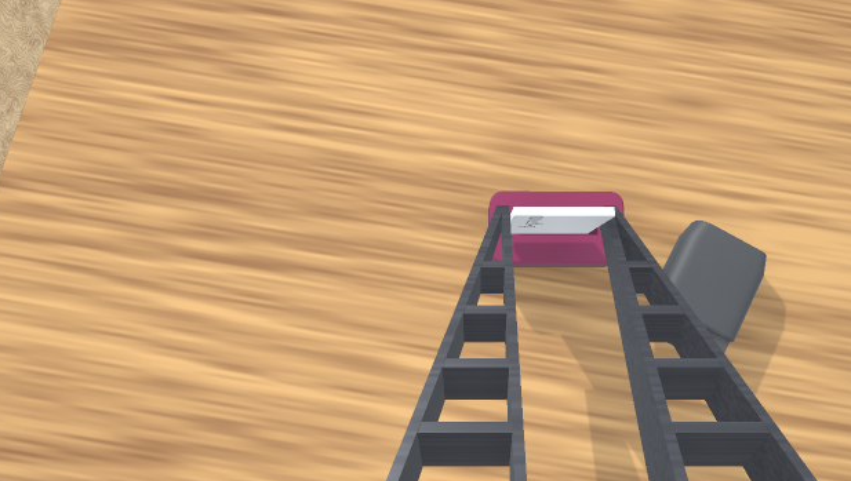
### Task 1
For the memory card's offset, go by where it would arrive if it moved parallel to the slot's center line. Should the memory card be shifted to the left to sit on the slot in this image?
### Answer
No
